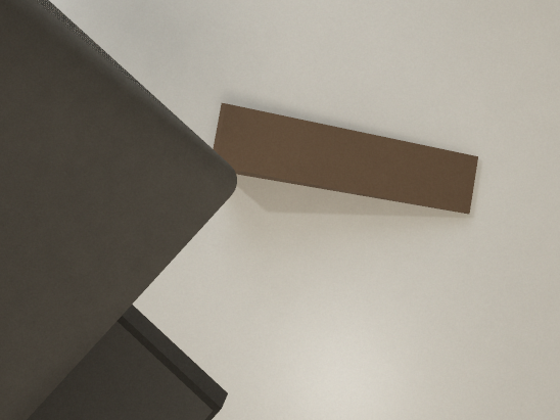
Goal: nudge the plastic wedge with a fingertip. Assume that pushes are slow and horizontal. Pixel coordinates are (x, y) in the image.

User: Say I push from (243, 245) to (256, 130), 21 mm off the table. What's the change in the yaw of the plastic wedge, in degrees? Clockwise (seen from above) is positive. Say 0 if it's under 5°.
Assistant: 21
